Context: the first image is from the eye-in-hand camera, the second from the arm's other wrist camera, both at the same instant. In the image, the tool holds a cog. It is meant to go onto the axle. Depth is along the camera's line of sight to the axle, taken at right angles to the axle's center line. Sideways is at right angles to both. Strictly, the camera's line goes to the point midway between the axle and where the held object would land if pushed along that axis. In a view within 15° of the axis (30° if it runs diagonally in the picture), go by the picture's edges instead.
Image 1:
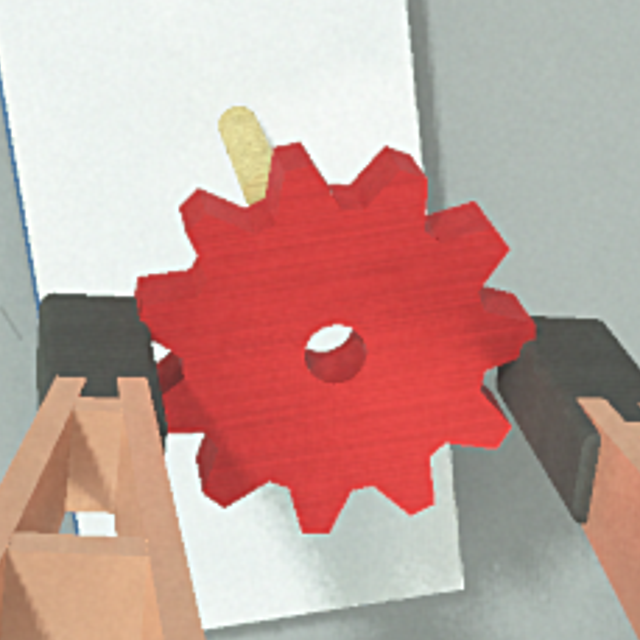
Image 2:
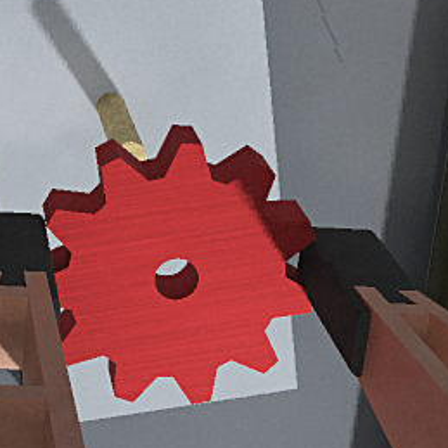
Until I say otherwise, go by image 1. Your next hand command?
It's lined up and straight, so guide it straight on.
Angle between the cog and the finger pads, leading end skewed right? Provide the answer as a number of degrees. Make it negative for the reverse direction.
0
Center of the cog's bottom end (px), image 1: (322, 323)
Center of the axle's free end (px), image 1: (267, 194)
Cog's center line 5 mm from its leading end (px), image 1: (331, 343)
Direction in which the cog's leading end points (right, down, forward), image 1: [-0.04, -0.31, 0.95]
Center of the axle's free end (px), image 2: (130, 157)
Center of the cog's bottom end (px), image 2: (167, 255)
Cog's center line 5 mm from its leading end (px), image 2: (173, 271)
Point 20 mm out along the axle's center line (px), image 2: (148, 203)
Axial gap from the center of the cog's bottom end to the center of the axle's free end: 39 mm
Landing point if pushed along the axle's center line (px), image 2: (130, 158)
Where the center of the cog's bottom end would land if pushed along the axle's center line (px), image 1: (267, 192)
